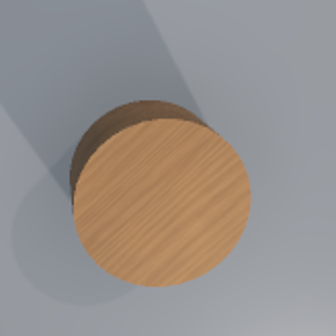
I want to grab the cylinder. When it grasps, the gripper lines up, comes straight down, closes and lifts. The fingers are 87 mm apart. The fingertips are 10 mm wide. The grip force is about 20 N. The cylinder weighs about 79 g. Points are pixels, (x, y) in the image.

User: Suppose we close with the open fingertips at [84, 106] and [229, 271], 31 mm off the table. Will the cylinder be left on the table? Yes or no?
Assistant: No
